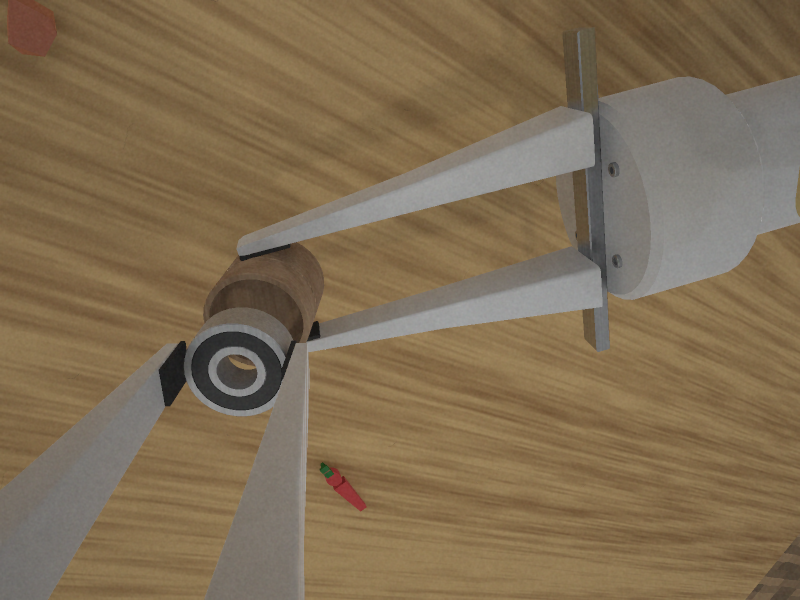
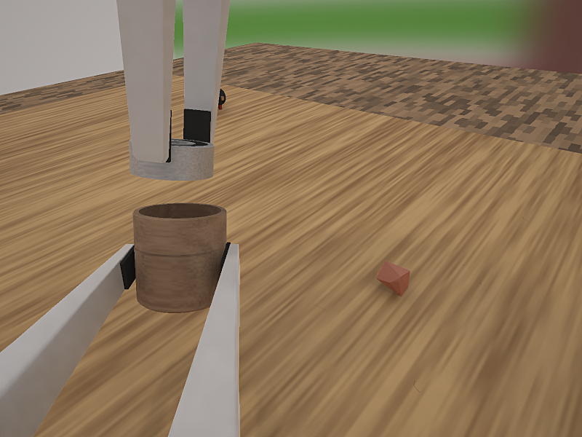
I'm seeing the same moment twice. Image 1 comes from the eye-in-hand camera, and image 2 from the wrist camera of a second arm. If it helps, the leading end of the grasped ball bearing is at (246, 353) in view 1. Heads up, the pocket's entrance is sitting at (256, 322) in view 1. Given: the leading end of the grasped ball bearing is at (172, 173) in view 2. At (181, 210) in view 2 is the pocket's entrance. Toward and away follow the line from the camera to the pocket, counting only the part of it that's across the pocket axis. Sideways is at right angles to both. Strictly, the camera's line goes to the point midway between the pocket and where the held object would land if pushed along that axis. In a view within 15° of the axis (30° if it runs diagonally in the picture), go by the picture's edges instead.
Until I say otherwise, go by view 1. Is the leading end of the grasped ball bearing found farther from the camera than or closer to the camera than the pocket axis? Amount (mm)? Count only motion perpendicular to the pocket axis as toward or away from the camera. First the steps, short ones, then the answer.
View 1: leading end at (246, 353), pocket at (256, 322)
View 2: leading end at (172, 173), pocket at (181, 210)
Let g be the gap along the axis, d the offset away from view 1's camera, and s the offset to the right in view 1
s ≈ 1.6 mm
In view 1 it looks 9.6 mm out along the axis: 0.53 g + 0.85 d - 0.01 s = 9.6
In view 2 it looks 14.0 mm out along the axis: 0.98 g + 0.15 d - 0.1 s = 14.0
Solving: g = 14.1 mm, d = 2.5 mm
Answer: Farther, 2.5 mm
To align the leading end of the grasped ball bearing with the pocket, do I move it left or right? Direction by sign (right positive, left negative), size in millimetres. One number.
-1.6
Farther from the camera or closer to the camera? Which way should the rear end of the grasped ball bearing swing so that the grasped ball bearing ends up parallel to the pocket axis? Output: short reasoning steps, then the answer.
Leading end at (246, 353)
10 mm back along its center line: (238, 369)
If it were straight, that would be at (237, 371)
The difference has a component of 2.3 px closer to the camera
At about 2.88 px/mm, that's 2.3 / 2.88 = 0.8 mm
Its rear end leans asin(0.8 / 10) = 5° that way, so its leading end points farther from the camera
Answer: Farther
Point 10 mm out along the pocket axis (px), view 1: (248, 337)
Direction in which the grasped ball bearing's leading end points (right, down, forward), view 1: [-0.03, -0.38, 0.93]
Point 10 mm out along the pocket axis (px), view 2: (180, 184)
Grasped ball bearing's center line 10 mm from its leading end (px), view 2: (173, 146)
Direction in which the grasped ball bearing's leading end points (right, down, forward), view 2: [-0.09, 0.96, 0.26]
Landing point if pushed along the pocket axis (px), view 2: (173, 209)
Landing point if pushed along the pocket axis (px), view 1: (257, 330)
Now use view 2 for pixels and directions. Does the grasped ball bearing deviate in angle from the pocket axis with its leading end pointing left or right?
Left
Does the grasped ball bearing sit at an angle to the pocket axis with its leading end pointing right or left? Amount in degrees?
Left, 2 degrees
